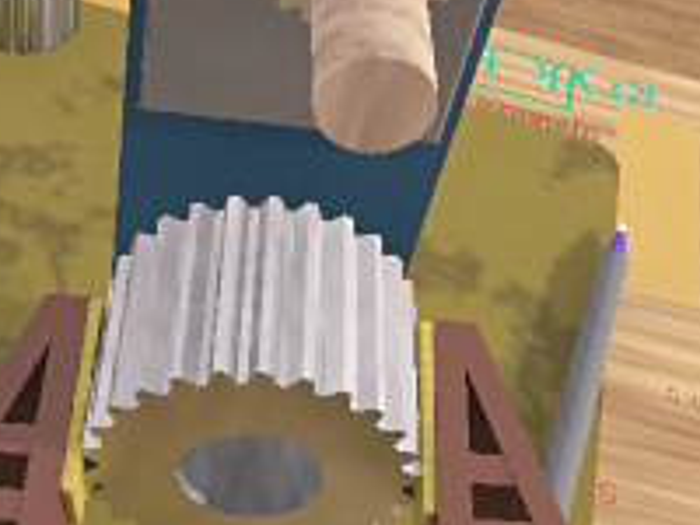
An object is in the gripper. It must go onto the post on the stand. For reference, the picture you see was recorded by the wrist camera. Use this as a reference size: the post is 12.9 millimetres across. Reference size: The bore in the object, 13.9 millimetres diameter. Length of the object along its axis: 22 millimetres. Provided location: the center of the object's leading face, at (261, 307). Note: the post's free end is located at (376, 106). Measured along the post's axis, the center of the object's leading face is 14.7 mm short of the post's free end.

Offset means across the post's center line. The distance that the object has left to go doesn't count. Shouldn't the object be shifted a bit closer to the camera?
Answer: Yes
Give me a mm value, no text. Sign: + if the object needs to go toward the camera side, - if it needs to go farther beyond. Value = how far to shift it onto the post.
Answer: 14.3
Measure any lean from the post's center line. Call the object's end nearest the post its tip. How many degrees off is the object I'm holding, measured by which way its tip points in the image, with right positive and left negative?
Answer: 2°
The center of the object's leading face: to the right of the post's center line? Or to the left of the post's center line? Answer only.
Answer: Left
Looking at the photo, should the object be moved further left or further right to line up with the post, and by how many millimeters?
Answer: Further right, 12.5 mm
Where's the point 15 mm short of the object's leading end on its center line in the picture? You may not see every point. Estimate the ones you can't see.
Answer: (254, 421)
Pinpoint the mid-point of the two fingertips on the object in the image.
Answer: (260, 330)
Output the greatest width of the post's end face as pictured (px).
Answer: 124
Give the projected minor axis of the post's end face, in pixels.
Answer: 95
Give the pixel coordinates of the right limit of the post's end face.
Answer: (438, 104)
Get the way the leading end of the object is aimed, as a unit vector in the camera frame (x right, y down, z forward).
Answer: [0.04, -0.77, 0.63]
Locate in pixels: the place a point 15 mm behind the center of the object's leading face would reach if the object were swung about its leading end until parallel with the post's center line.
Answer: (260, 424)
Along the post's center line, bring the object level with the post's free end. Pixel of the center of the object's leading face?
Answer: (262, 208)
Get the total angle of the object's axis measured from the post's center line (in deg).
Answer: 3
